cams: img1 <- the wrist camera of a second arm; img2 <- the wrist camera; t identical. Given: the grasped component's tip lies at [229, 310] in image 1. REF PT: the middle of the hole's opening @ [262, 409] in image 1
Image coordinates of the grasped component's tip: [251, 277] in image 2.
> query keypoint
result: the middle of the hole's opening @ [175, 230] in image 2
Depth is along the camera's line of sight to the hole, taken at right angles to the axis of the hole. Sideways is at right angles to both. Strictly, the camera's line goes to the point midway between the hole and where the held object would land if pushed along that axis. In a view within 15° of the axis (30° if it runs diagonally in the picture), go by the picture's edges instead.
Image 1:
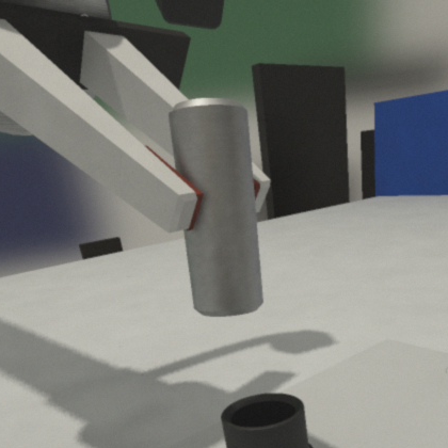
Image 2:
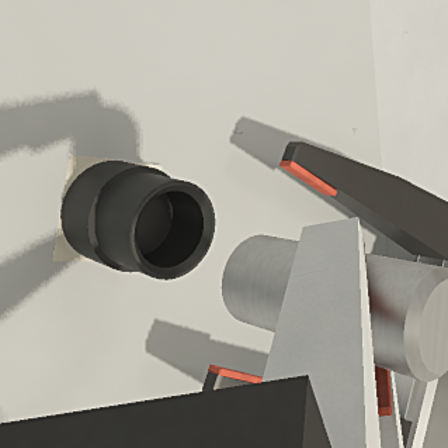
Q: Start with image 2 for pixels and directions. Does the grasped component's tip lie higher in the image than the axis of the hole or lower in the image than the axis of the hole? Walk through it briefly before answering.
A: Tip at [251, 277], hole at [175, 230]
Gap along the axis ≈ 36.8 mm
Pushed straight in, it lands at [170, 249]
Its miss has a component of 19.6 px toward the bottom of the picture
Scale that way ≈ 3.45 px/mm
Offset = 19.6 / 3.45 = 5.7 mm
Answer: Lower
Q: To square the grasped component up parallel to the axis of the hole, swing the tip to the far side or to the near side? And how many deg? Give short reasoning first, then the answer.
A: If it were straight, the grasped component would be seen about 44° from end-on
It's seen about 42° from end-on
Its back end leans 44 - 42 = 2° to the near side, so its tip points to the far side
Answer: Near side, 2°
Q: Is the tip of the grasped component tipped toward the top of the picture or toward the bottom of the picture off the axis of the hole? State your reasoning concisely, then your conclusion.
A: Tip at [251, 277]
50 mm back along its center line: [408, 316]
If it were straight, that would be at [409, 331]
The difference has a component of 13.7 px toward the top of the picture
At about 4.94 px/mm, that's 13.7 / 4.94 = 2.8 mm
Its back end leans asin(2.8 / 50) = 3° that way, so its tip points toward the bottom of the picture
Answer: Down
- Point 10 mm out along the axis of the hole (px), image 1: [258, 383]
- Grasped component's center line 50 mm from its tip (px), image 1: [211, 140]
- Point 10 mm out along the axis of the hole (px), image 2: [195, 236]
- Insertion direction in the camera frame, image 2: [-0.76, -0.10, 0.64]
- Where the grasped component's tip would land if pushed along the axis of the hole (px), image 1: [246, 412]
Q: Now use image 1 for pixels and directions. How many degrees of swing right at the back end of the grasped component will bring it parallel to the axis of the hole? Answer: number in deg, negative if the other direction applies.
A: -3
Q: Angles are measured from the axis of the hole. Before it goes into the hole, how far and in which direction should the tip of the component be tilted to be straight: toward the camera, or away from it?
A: 2° away from the camera
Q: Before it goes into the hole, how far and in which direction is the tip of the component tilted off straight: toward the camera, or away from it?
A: 2° toward the camera
